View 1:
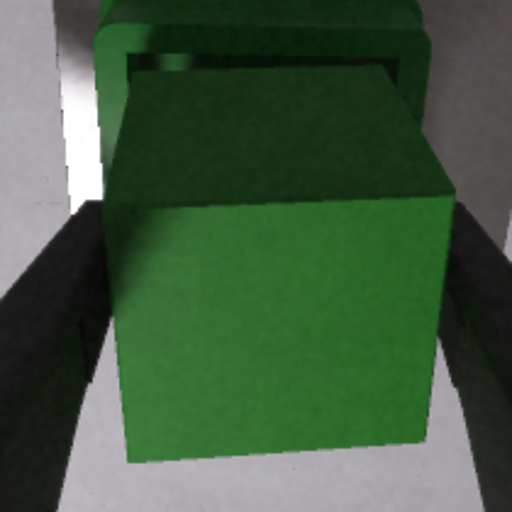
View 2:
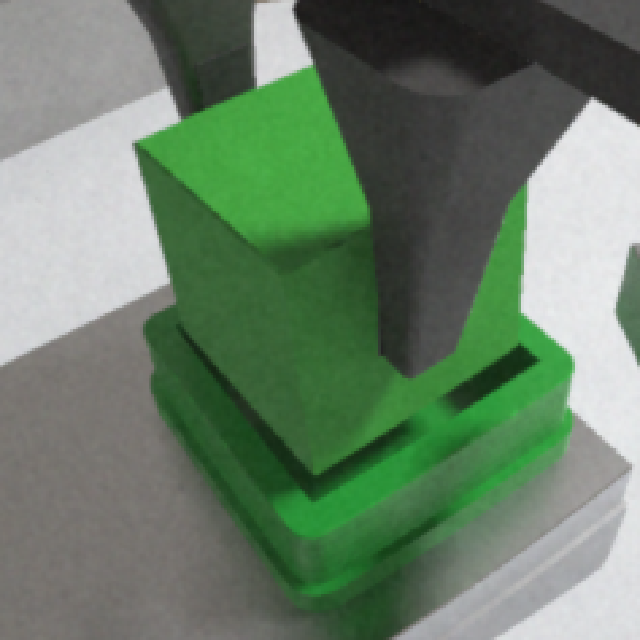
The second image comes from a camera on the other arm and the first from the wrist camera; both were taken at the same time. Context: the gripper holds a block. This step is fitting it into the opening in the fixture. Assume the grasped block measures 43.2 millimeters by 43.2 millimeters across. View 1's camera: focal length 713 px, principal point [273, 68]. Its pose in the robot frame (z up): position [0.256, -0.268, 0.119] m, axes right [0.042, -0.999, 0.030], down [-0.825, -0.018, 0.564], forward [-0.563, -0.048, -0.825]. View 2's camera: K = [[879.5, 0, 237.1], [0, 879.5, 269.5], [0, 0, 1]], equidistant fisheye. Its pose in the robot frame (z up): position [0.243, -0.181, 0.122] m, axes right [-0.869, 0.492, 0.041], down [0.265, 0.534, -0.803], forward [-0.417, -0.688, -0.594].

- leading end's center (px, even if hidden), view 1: [259, 174]
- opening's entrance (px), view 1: [260, 173]
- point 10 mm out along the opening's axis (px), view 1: [261, 203]
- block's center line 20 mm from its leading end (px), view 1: [267, 239]
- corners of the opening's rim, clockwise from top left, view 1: [126, 52], [399, 57], [375, 278], [136, 277]
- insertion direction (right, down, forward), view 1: [-0.04, -0.38, 0.92]
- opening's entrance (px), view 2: [351, 343]
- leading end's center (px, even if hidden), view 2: [345, 339]
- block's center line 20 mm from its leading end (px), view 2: [335, 252]
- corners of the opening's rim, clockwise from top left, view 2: [173, 325], [379, 222], [541, 360], [312, 503]
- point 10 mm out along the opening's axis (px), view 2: [348, 304]
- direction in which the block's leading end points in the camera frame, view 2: [0.16, 0.76, 0.63]
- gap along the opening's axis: 2.3 mm
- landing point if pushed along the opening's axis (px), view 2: [346, 347]
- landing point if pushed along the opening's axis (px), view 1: [259, 167]
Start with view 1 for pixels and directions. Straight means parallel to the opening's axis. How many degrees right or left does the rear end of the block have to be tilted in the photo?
3° left.
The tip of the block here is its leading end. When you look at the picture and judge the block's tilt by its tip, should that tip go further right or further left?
The tip should go further right.
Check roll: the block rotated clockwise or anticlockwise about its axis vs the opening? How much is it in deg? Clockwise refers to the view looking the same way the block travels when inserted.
anticlockwise, 2°
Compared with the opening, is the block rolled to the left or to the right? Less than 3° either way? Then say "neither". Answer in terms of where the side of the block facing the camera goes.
neither
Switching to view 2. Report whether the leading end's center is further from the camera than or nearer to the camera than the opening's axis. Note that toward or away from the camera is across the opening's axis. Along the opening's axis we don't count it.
nearer
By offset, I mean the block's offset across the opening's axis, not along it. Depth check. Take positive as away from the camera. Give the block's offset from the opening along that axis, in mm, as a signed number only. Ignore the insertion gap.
-0.9
